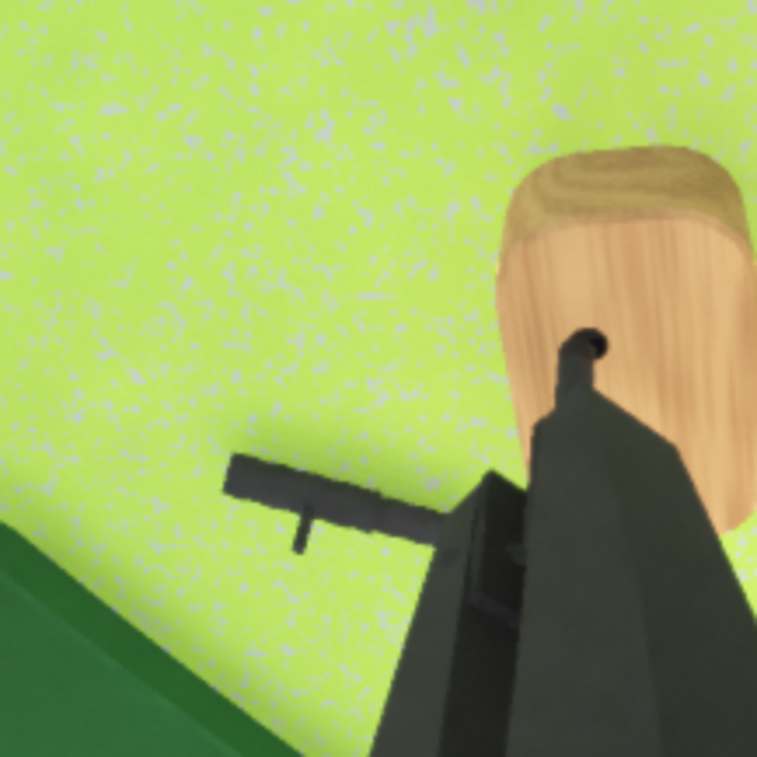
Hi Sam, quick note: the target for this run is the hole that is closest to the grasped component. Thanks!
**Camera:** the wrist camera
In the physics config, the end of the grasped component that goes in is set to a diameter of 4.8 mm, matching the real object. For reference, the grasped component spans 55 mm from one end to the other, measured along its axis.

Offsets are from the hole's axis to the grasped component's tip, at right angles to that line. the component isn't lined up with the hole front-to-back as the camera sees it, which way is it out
back, away from the camera
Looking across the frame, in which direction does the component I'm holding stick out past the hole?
To the left.
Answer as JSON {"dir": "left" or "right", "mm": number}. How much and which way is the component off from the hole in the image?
{"dir": "left", "mm": 1.5}
